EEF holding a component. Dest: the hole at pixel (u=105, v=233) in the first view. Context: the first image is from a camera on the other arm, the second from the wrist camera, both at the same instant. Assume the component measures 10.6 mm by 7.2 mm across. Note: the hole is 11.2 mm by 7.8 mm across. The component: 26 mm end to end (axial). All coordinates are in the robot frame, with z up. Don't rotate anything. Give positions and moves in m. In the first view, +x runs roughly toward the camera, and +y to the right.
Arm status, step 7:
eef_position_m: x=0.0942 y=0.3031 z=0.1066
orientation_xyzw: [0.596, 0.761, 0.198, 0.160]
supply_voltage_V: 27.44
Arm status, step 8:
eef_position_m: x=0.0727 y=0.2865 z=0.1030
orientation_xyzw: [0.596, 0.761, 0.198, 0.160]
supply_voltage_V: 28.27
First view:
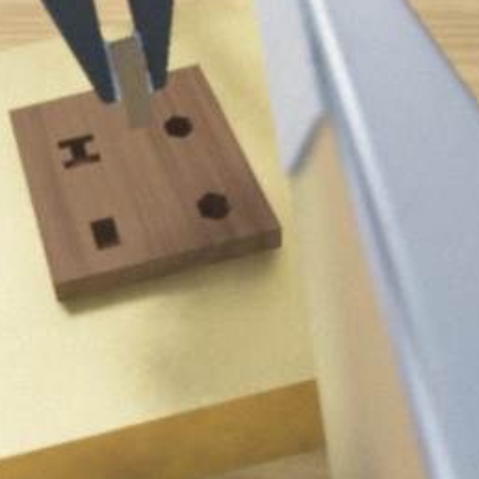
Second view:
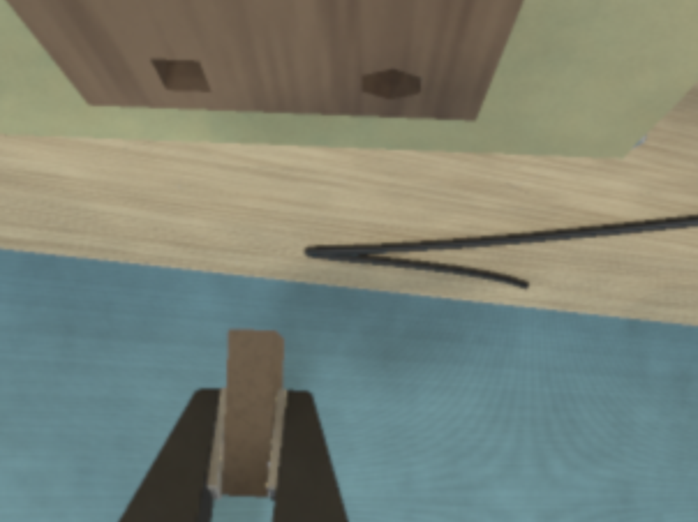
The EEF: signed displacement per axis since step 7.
x=-0.0215 y=-0.0166 z=-0.0036
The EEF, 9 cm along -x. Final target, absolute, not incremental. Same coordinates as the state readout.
x=-0.0173 y=0.2865 z=0.1030
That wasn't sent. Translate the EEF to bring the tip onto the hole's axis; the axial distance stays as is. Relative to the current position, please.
x=0.0077 y=-0.0132 z=0.0000
